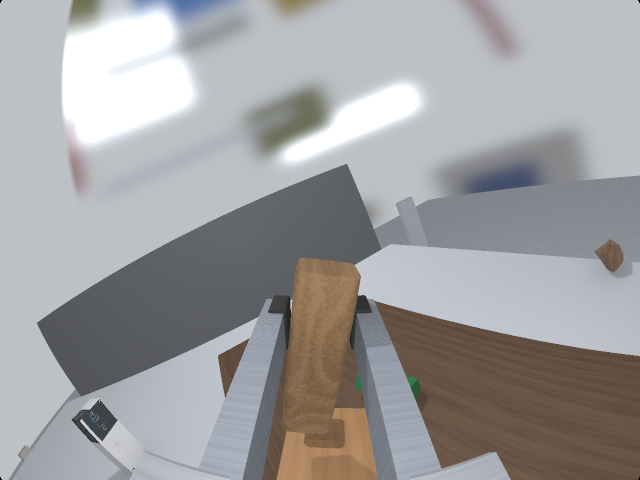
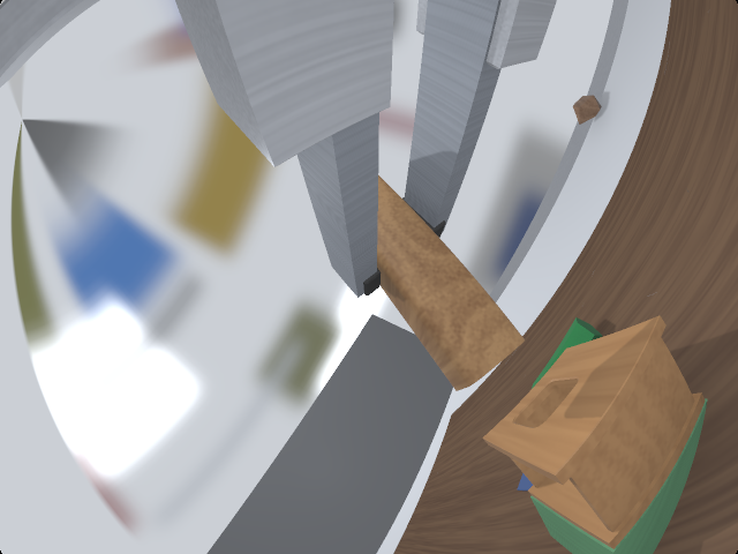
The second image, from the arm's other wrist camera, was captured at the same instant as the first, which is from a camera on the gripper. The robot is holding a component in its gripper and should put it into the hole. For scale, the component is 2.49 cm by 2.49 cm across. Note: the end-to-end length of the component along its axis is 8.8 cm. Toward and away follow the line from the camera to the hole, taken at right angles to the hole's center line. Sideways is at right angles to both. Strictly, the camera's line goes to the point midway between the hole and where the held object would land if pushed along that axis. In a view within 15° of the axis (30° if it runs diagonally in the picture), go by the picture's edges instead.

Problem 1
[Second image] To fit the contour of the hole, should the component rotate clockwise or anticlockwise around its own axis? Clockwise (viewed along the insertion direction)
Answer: clockwise
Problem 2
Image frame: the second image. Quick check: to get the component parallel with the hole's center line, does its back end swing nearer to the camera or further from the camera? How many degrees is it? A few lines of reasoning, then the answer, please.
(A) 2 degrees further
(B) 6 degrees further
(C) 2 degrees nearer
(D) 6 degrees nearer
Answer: Leading end at [489, 367]
50 mm back along its center line: [407, 262]
If it were straight, that would be at [399, 263]
The difference has a component of 3.9 px further from the camera
At about 0.78 px/mm, that's 3.9 / 0.78 = 5.0 mm
Its back end leans asin(5.0 / 50) = 6° that way, so its leading end points nearer to the camera
Answer: D
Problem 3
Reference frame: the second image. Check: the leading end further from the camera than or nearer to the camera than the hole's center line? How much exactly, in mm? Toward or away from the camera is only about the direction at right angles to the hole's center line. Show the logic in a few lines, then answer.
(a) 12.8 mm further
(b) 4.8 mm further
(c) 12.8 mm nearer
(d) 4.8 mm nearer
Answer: The second image: leading end at [489, 367], hole at [544, 401]
The first image: leading end at [306, 416], hole at [325, 432]
Let g be the gap along the axis, d the offset away from the second image's camera, and s the offset to the right in the second image
s ≈ -7.9 mm
In the second image it looks 22.0 mm out along the axis: 0.93 g + 0.38 d + 0.01 s = 22.0
In the first image it looks 8.1 mm out along the axis: 0.56 g + 0.79 d - 0.25 s = 8.1
Solving: g = 29.0 mm, d = -12.8 mm
Answer: c
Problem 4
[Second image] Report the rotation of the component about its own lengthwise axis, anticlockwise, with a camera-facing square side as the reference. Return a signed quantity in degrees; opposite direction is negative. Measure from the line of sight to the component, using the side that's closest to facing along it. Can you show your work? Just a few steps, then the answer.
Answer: Across its leading end, its midline runs from [462, 389] to [514, 346]
Square to the camera, that would run from [460, 389] to [517, 344]
So it's rolled about 20° anticlockwise
Answer: 20
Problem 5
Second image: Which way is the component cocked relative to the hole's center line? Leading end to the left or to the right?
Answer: left
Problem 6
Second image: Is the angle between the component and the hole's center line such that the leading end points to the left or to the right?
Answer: left
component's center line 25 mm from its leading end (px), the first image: [311, 385]
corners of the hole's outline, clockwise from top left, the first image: [307, 416], [344, 418], [345, 447], [303, 445]
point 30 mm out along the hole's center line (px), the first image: [327, 405]
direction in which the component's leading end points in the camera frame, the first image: [-0.12, 0.98, 0.13]
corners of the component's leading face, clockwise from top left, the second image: [454, 392], [502, 353], [528, 337], [471, 385]
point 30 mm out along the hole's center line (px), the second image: [500, 347]
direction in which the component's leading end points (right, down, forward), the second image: [0.53, 0.74, -0.42]
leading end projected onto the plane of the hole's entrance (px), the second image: [536, 424]
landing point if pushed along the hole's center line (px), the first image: [306, 441]
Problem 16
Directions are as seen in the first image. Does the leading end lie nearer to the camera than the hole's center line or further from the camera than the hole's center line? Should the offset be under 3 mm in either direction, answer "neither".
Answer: nearer
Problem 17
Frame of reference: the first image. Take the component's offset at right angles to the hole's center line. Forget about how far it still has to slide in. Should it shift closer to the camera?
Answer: No
